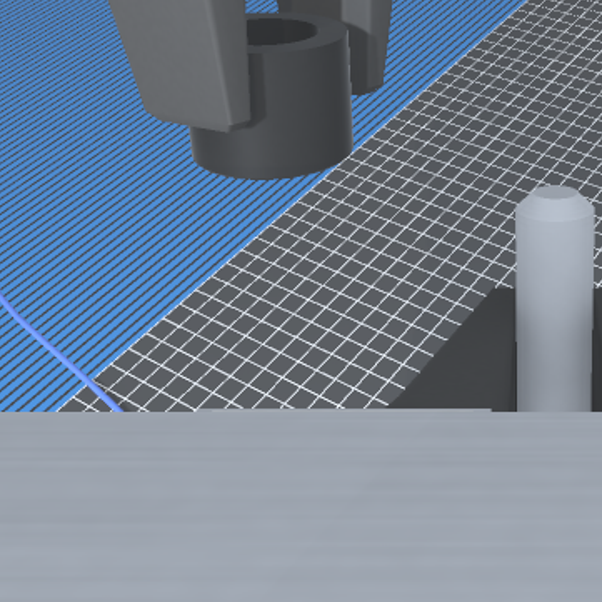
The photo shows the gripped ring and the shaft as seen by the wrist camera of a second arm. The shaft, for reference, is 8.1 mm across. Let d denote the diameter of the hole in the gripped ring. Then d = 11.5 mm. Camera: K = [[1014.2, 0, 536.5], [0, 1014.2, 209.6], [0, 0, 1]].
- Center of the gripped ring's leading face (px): [274, 151]
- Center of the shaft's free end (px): [555, 192]
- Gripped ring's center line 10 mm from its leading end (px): [267, 64]
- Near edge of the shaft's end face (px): [558, 199]
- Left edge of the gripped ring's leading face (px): [193, 152]
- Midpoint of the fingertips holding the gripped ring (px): [271, 105]
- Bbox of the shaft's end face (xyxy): [532, 185, 577, 199]
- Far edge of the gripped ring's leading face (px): [282, 125]
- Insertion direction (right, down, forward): [0.00, 0.95, 0.32]
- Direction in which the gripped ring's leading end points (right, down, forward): [-0.03, 0.91, 0.41]

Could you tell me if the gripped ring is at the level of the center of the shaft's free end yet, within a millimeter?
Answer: Yes
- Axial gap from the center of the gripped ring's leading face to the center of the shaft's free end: 1.0 mm
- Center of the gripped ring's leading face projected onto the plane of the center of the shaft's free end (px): [275, 159]

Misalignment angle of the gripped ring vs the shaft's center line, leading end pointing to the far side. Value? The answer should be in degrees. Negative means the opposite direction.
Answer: 6

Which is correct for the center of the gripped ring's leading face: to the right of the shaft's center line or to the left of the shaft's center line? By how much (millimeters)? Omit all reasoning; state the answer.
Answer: Left, 29.4 mm

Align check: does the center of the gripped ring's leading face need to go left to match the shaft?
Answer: No

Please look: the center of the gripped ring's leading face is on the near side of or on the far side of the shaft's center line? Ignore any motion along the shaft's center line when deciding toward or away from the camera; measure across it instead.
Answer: Far side
